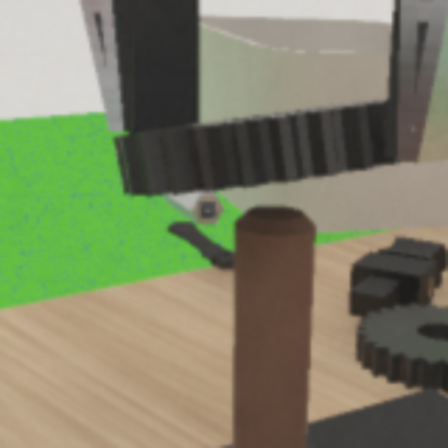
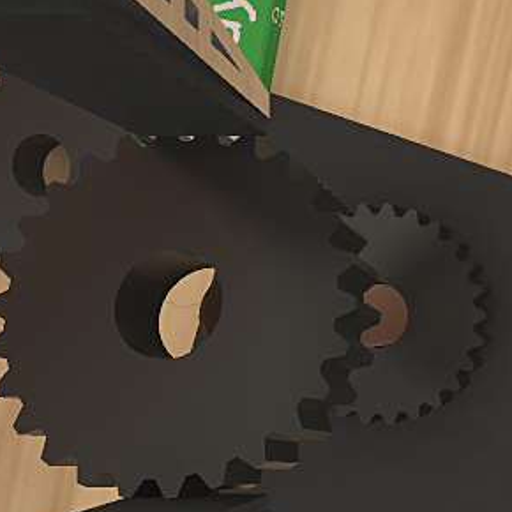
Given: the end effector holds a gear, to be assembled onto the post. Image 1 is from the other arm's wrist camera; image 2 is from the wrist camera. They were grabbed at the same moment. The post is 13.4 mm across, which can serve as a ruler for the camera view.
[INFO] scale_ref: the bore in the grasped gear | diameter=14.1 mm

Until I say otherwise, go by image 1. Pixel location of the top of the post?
(275, 212)
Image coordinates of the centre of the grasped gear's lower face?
(275, 172)
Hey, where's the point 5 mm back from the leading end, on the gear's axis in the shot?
(271, 139)
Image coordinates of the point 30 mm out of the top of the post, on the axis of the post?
(280, 6)
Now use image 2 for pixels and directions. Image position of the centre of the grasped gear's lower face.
(208, 317)
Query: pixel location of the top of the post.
(234, 318)
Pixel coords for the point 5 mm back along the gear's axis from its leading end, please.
(186, 309)
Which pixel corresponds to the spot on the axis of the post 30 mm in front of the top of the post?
(70, 322)
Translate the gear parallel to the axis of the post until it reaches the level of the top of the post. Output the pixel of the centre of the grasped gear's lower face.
(234, 317)
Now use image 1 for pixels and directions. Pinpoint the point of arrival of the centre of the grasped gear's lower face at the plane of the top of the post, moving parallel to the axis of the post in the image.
(274, 212)
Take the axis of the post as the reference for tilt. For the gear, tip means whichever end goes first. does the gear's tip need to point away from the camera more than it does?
yes
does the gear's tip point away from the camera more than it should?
no
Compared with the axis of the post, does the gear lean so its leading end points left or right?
Right
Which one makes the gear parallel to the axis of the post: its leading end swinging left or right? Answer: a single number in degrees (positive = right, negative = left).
-10
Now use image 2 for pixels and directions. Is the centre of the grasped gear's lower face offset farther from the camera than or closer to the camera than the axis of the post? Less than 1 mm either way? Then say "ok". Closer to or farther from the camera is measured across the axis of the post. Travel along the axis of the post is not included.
ok
